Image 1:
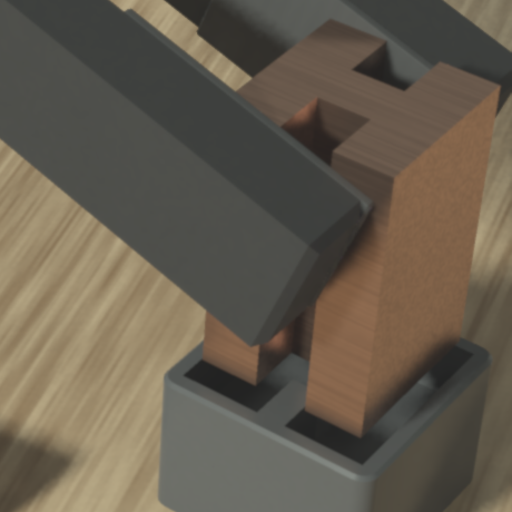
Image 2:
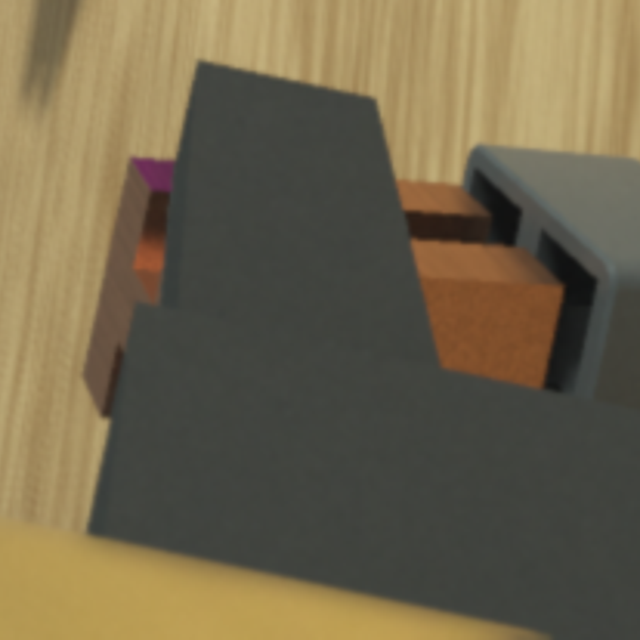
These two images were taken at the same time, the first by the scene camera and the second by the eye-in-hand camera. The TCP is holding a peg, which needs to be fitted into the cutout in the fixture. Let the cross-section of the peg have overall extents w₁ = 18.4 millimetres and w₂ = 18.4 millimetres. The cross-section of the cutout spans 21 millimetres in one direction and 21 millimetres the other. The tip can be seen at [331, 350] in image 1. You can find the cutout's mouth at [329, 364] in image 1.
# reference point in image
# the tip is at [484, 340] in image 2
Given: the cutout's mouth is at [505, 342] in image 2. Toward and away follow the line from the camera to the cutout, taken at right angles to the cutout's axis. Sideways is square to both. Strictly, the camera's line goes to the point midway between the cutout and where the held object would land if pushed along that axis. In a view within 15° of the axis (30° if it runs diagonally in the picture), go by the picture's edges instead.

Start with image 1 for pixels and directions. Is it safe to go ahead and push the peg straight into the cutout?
Yes. It's lined up and straight, so guide it straight in.

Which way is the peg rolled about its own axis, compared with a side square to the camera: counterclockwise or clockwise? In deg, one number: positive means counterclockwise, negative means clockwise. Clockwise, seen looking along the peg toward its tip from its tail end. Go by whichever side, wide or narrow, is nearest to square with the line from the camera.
-29
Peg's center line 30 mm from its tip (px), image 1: [360, 99]
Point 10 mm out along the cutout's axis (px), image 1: [337, 286]
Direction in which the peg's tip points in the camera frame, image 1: [0.00, 0.78, 0.63]
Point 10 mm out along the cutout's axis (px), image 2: [398, 337]
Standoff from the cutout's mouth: 1.9 mm
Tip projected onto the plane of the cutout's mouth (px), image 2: [505, 341]
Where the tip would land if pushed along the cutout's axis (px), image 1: [329, 365]
